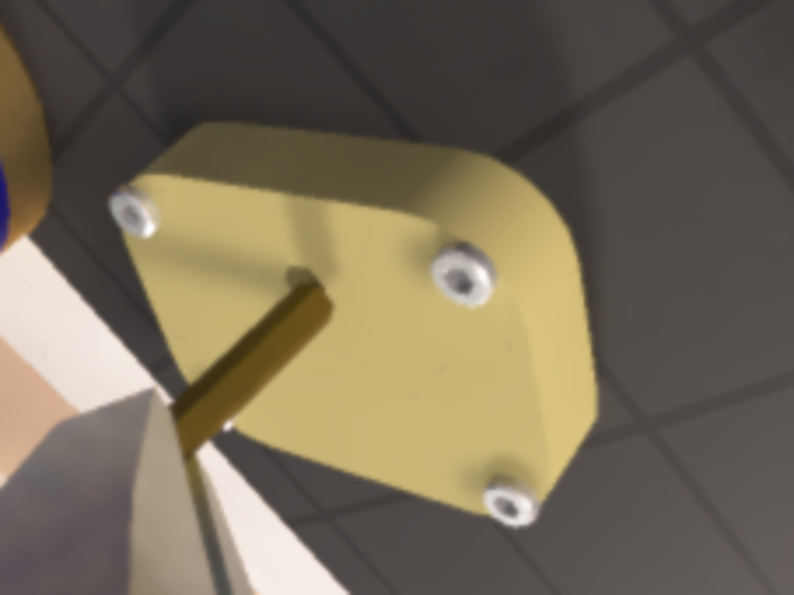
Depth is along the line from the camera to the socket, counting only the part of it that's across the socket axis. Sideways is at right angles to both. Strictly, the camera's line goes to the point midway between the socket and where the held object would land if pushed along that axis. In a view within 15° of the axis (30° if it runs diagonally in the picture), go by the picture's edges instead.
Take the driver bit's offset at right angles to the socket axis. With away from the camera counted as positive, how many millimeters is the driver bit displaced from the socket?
-1.7 mm
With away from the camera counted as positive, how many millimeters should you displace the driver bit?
1.7 mm
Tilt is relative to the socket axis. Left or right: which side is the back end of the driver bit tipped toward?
Left
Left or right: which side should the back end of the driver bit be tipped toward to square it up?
Right
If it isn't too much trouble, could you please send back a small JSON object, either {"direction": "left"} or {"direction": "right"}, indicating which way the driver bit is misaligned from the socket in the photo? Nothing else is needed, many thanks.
{"direction": "right"}
